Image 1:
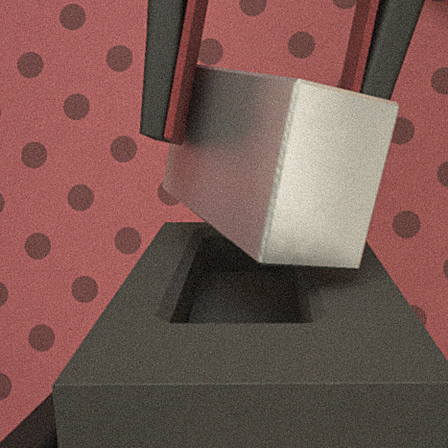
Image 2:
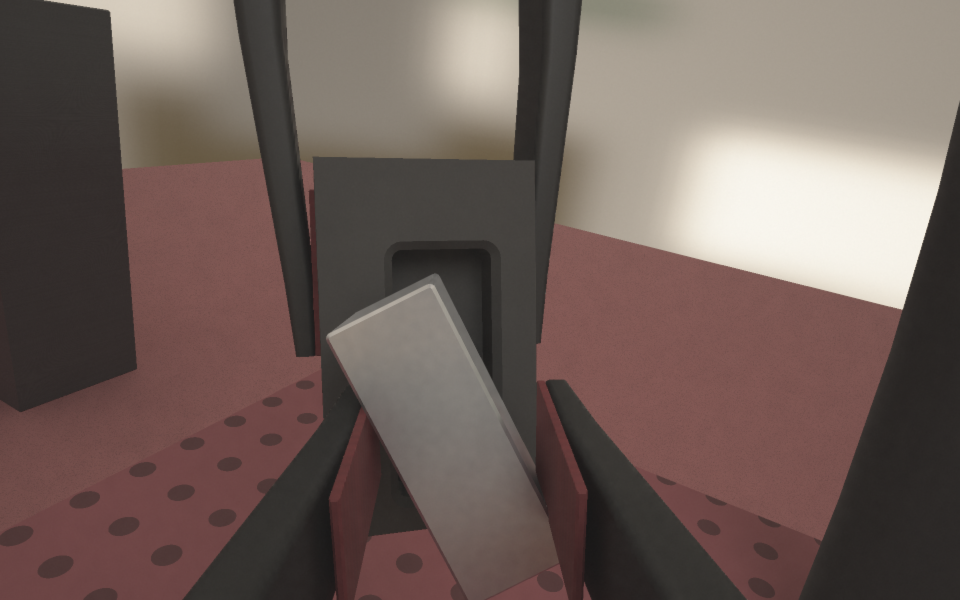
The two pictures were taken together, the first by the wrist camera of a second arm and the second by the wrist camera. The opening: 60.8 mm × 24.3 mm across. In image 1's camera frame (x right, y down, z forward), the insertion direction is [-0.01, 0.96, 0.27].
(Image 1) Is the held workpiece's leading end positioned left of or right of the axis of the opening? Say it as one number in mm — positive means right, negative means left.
+0.2
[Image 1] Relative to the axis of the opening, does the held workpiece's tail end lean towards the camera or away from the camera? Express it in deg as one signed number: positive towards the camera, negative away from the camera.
-0.7
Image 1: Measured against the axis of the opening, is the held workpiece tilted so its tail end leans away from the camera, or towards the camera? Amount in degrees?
0.7° away
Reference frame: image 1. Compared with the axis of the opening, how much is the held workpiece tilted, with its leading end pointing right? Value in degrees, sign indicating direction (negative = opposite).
-11.3
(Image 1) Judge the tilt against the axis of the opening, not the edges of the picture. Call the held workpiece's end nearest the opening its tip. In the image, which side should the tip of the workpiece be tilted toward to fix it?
Right
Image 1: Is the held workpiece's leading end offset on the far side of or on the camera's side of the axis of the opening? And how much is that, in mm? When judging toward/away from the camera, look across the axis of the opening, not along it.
5.4 mm to the far side
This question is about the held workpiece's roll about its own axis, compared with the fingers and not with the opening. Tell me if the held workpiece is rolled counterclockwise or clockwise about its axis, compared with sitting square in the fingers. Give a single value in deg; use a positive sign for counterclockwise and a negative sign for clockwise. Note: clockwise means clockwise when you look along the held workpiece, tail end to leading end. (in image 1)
+25.6
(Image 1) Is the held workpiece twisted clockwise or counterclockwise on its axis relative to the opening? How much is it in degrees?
25.6° counterclockwise
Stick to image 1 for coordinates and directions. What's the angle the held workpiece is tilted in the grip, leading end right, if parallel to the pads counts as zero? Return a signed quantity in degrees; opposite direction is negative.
0.0
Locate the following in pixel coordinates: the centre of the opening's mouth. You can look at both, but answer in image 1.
(245, 263)
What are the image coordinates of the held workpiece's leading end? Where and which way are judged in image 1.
(245, 223)
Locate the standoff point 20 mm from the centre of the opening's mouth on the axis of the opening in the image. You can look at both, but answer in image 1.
(244, 169)
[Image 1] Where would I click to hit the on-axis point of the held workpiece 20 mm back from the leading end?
(264, 132)
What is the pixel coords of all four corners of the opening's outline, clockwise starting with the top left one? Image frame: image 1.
(201, 228), (294, 228), (315, 318), (165, 318)
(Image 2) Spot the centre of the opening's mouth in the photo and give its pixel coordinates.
(446, 374)
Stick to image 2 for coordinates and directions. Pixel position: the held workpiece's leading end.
(452, 404)
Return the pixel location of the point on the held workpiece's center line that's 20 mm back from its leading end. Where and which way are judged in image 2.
(452, 431)
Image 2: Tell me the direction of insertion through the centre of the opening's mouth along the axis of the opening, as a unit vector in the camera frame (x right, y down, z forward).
[-0.24, -0.08, 0.97]
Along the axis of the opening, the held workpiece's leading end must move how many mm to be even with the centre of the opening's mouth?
7.3 mm
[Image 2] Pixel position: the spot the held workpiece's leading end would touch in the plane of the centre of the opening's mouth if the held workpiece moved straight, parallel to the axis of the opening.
(446, 396)
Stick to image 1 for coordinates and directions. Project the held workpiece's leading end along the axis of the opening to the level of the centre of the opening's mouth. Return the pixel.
(246, 255)
